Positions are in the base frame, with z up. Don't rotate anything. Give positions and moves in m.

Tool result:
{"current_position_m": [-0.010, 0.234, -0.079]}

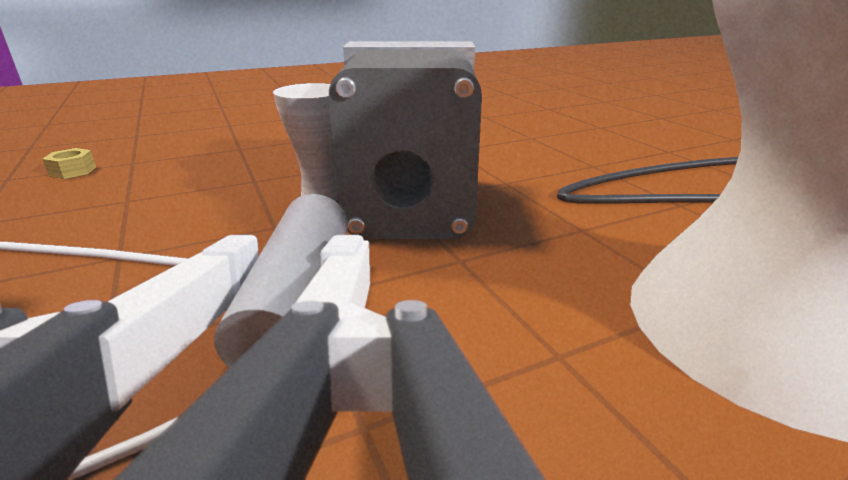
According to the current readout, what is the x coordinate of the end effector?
-0.010 m
